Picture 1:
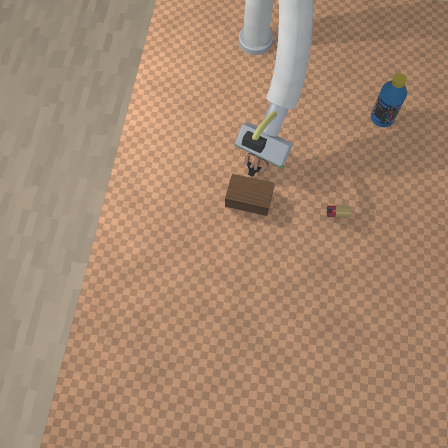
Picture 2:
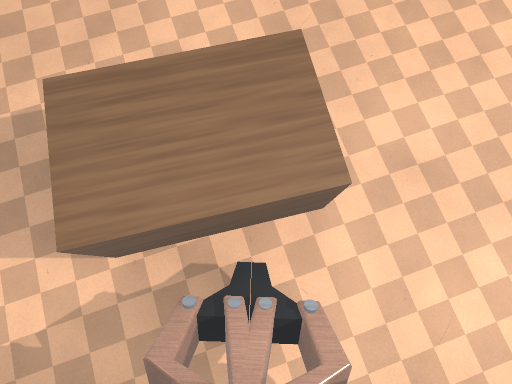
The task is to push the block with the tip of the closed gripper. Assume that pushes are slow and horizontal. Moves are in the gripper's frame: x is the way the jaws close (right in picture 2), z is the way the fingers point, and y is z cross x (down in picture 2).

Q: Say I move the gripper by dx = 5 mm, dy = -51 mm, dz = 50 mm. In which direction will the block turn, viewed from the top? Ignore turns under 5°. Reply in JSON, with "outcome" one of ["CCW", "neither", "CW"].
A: {"outcome": "CCW"}

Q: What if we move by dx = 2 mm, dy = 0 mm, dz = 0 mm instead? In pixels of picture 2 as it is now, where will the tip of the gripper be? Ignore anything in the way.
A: (256, 274)

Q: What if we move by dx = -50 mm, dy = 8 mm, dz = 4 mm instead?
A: (136, 276)
